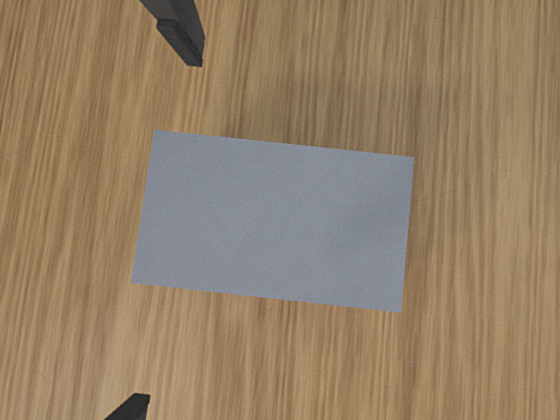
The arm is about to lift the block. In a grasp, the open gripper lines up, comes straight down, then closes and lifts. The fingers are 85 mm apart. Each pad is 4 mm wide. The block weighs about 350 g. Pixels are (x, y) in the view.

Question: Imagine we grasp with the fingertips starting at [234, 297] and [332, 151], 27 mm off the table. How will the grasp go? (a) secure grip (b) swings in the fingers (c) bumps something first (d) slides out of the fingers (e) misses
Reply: a
